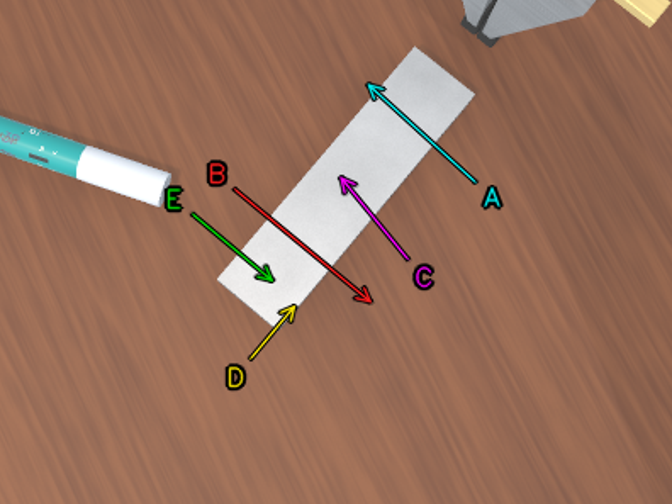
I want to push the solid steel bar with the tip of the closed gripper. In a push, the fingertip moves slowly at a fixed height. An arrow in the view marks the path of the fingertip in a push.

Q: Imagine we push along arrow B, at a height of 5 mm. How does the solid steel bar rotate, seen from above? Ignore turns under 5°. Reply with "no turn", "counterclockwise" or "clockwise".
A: counterclockwise
